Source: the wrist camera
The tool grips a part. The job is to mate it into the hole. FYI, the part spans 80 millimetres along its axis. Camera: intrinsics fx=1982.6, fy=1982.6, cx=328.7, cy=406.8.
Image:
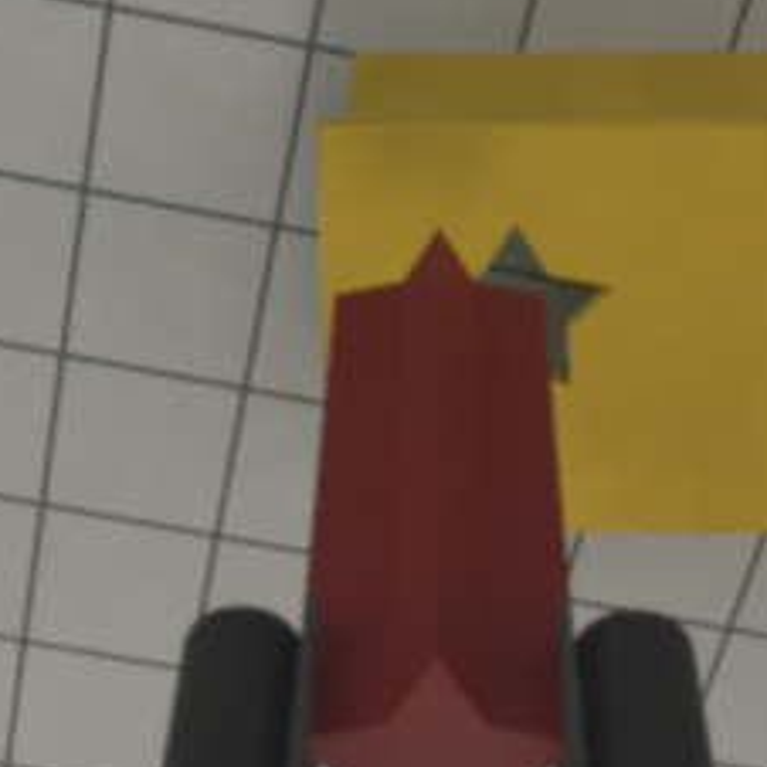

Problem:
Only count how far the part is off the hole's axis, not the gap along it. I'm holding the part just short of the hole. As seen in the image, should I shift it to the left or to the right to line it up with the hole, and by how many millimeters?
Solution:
To the right, 10 mm
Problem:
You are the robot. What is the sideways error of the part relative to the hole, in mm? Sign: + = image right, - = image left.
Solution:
-10 mm
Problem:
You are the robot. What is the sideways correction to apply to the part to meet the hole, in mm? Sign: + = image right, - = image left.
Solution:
+10 mm
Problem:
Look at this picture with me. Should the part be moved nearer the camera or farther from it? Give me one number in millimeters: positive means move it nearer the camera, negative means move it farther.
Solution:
-13 mm
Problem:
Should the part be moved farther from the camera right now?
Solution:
Yes
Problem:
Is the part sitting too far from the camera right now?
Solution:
No
